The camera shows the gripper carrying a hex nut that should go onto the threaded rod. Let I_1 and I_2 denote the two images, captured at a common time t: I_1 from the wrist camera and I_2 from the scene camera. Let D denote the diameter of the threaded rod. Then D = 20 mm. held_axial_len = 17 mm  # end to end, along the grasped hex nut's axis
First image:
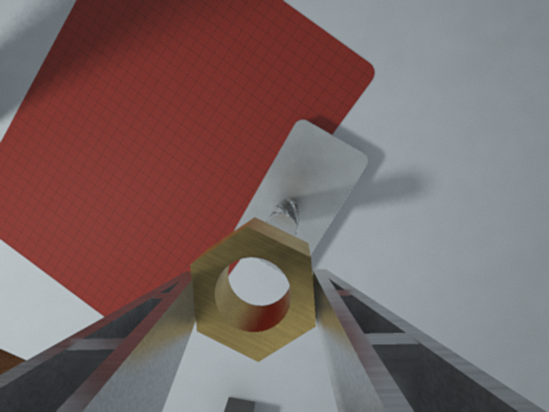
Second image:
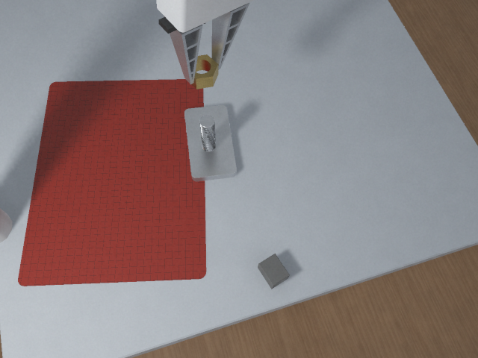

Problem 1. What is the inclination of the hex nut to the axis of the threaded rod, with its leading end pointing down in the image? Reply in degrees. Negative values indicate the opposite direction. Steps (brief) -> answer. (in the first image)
Leading end at (259, 274)
10 mm back along its center line: (255, 285)
If it were straight, that would be at (254, 287)
The difference has a component of 1.4 px up in the image
At about 3.35 px/mm, that's 1.4 / 3.35 = 0.4 mm
Its tail end leans asin(0.4 / 10) = 2° that way, so its leading end points down in the image
Answer: 2
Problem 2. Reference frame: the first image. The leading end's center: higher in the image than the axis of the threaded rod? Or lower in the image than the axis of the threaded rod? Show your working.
Leading end at (259, 274), threaded rod at (280, 230)
Gap along the axis ≈ 84.0 mm
Pushed straight on, it lands at (281, 221)
Its miss has a component of 8.1 px up in the image
Scale that way ≈ 1.69 px/mm
Offset = 8.1 / 1.69 = 4.8 mm
Answer: higher
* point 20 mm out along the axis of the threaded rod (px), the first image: (277, 238)
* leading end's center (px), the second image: (202, 77)
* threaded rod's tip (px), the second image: (207, 120)
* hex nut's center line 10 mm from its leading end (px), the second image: (201, 71)
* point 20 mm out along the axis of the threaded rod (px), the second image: (206, 112)
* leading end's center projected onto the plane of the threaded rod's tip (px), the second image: (205, 118)
